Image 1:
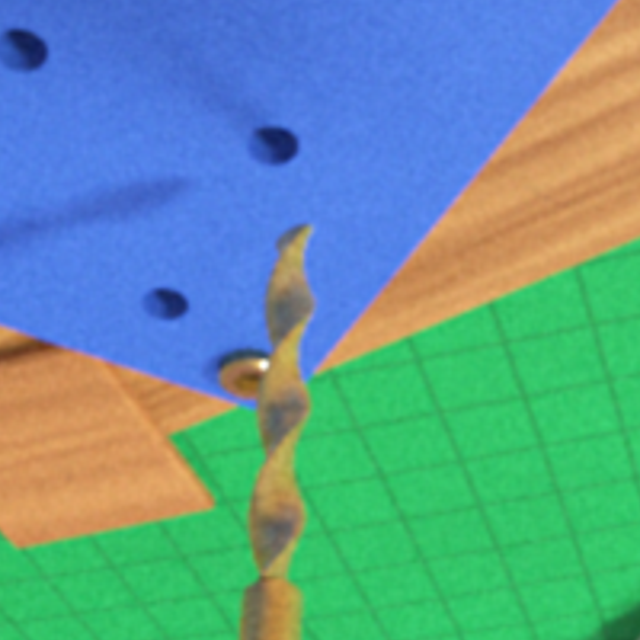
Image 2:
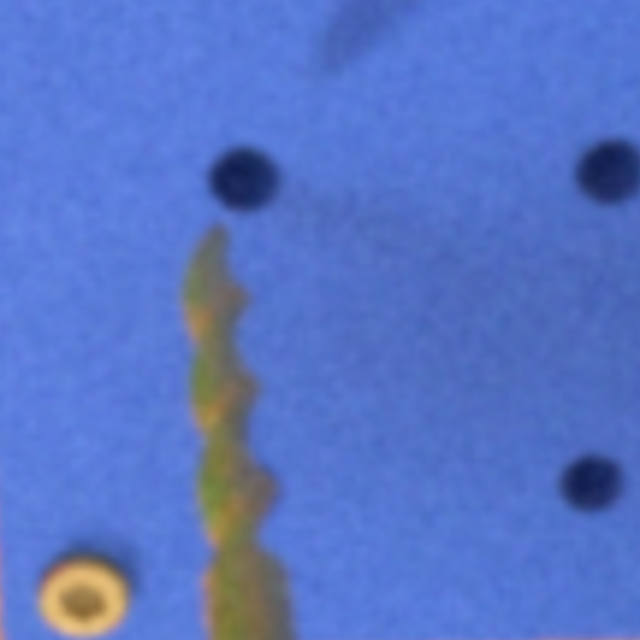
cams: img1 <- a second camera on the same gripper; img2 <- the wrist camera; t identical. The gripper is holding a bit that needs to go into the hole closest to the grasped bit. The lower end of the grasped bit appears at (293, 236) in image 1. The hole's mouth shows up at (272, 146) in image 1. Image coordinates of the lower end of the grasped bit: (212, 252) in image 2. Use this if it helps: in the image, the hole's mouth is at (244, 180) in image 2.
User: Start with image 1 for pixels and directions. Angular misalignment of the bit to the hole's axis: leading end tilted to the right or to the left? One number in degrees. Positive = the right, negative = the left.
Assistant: 1
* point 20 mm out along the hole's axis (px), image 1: (264, 333)
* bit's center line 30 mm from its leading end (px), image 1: (274, 560)
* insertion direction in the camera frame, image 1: [0.04, -0.74, 0.67]
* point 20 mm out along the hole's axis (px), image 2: (255, 337)
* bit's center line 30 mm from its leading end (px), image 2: (242, 546)
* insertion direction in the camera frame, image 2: [-0.03, -0.46, 0.89]
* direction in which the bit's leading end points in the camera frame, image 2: [-0.05, -0.46, 0.88]
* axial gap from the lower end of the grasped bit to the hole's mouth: 9.4 mm
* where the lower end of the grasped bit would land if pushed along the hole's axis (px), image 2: (209, 183)
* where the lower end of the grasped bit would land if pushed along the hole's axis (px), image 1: (296, 153)
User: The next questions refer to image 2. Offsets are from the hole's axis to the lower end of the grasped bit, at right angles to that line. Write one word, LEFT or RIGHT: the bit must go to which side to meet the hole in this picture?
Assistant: RIGHT
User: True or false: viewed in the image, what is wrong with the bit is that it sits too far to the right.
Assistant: False
